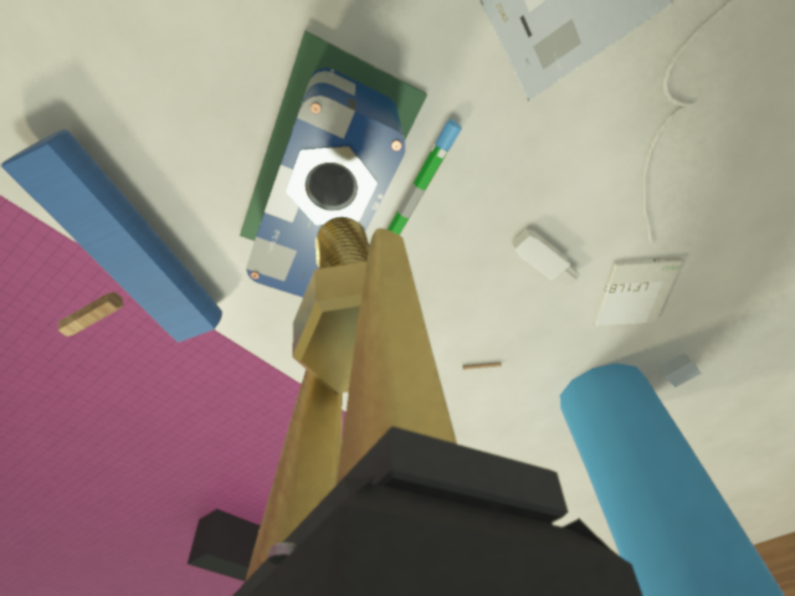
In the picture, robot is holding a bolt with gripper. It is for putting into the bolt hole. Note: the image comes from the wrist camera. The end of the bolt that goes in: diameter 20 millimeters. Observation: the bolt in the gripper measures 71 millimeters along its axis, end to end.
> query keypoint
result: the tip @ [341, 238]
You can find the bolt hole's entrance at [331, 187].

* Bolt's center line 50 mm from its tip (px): [353, 306]
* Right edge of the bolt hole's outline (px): [354, 189]
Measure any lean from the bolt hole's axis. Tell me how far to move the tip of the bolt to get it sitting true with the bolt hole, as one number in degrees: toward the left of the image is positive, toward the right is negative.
-5°
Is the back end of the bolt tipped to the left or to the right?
right
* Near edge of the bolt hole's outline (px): [332, 165]
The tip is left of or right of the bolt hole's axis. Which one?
Right
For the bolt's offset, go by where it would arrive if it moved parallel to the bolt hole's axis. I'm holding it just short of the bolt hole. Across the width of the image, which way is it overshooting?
To the right.
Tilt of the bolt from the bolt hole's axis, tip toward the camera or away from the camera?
Away
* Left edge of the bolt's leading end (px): [318, 237]
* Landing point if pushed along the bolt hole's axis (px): [343, 191]
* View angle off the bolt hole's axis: 25°
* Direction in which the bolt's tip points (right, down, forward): [-0.18, -0.52, 0.84]
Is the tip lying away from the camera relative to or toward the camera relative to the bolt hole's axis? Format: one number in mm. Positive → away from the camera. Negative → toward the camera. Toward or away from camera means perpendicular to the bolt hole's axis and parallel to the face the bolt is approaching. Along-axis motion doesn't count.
1.5
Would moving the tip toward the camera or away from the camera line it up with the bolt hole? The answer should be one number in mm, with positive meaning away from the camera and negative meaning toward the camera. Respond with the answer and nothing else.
-1.5
